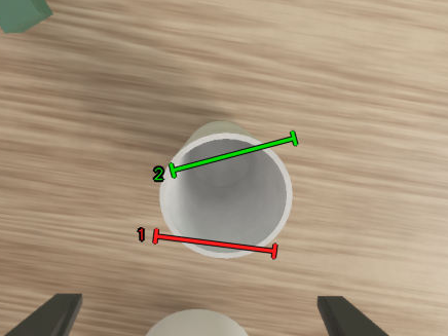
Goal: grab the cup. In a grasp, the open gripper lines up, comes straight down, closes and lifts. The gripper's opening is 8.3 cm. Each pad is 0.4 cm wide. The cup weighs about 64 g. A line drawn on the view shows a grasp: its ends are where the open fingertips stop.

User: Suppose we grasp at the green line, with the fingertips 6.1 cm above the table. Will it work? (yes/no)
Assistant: no
